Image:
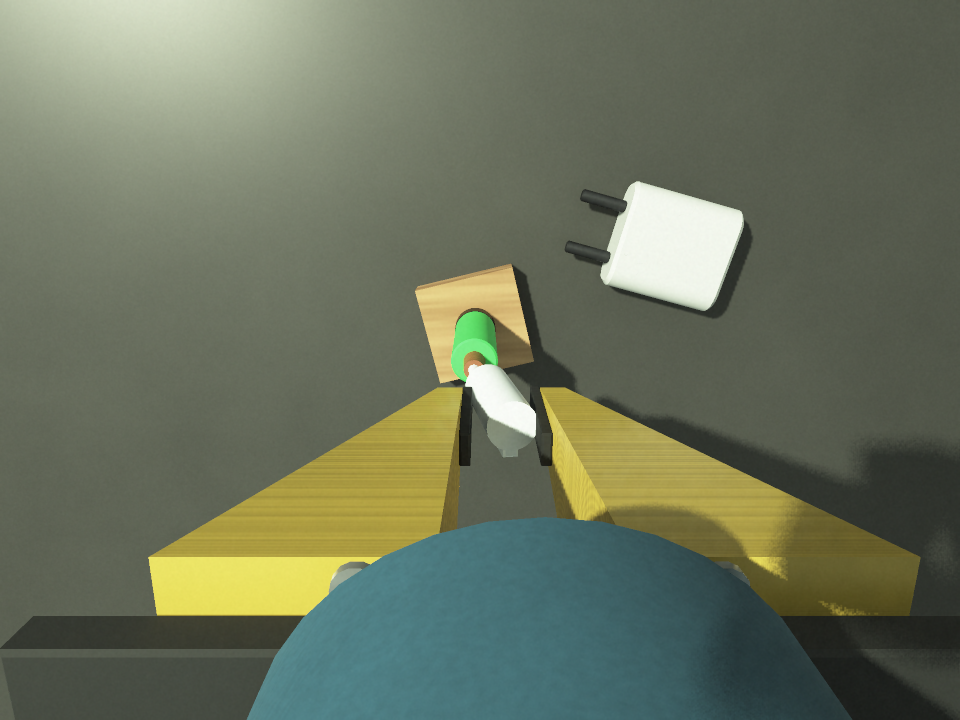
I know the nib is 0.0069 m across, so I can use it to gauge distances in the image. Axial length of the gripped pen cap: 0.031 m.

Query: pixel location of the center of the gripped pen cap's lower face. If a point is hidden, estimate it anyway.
(487, 385)
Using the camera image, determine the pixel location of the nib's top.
(474, 376)
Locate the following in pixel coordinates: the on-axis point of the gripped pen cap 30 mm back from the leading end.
(511, 425)
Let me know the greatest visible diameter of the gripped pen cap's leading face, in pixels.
44 px
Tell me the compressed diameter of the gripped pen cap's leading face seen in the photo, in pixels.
41 px
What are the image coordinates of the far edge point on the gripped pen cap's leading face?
(487, 406)
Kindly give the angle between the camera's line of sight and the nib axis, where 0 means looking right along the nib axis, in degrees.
18 degrees
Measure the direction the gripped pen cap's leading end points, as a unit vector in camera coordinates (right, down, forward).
[-0.18, -0.27, 0.94]
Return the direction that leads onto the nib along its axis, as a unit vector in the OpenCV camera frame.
[0.00, -0.28, 0.96]
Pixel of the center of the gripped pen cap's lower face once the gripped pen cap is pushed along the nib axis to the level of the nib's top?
(486, 376)
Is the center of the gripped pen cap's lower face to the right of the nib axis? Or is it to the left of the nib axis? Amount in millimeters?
Right, 3.7 mm
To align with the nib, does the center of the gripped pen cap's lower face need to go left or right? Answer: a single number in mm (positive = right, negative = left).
-3.7
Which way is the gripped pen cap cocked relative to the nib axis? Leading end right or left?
Left
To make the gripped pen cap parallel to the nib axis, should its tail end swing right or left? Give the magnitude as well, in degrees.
Left, 11 degrees
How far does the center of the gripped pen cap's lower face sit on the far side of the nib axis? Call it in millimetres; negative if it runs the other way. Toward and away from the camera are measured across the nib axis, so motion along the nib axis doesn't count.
0.0
